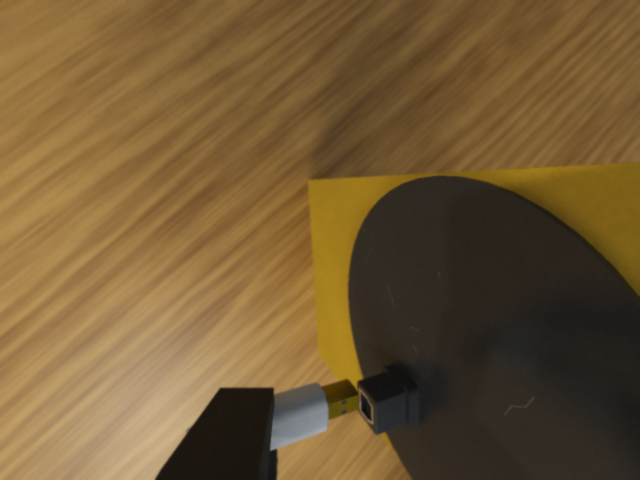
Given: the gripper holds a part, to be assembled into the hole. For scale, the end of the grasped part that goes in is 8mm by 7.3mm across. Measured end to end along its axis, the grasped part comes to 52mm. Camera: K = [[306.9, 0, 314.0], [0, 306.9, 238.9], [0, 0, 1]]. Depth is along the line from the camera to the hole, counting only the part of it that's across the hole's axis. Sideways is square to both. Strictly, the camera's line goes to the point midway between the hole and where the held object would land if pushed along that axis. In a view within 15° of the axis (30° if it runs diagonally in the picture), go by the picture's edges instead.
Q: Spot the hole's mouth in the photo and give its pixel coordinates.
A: (366, 407)

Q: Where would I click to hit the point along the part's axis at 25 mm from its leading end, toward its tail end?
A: (283, 418)

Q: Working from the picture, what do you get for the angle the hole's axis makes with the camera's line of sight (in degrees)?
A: 68 degrees

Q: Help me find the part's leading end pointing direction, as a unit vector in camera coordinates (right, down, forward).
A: [0.91, -0.08, 0.40]

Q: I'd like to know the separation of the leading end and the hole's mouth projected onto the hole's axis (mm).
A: 9 mm

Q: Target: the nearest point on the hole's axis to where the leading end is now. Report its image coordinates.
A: (344, 415)

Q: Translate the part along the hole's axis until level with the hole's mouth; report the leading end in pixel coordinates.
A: (376, 387)

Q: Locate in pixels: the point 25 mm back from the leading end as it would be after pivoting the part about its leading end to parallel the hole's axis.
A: (282, 419)

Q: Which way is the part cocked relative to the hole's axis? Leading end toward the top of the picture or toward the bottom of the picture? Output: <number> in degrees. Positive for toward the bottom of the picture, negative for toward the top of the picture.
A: 1

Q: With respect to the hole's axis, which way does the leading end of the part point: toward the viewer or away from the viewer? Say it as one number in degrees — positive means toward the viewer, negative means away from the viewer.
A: -4

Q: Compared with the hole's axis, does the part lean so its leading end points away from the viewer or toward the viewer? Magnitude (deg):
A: away, 4 degrees

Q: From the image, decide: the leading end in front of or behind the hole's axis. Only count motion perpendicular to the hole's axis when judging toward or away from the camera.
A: in front

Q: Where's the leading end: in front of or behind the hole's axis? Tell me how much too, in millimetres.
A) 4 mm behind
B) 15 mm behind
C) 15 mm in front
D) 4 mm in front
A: C

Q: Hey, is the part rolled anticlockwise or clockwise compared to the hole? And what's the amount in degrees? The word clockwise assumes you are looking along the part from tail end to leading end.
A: clockwise, 1 degree
